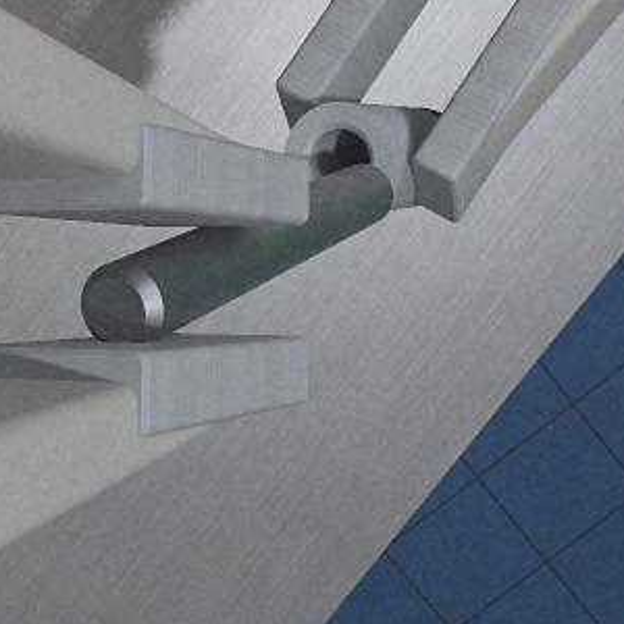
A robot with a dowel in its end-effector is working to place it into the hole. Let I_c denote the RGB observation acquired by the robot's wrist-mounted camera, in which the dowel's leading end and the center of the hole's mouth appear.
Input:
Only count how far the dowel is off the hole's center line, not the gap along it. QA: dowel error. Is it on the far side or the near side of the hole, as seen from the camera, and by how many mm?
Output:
Near side, 4.7 mm

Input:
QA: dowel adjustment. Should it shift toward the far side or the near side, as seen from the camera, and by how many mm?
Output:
Far side, 4.7 mm

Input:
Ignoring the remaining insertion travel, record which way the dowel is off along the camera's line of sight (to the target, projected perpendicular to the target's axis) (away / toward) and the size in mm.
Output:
Toward, 4.7 mm

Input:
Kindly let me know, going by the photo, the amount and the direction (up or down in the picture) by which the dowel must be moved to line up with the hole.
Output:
Up, 5.3 mm

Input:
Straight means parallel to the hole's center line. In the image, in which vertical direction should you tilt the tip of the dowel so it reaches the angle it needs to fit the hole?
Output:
Down
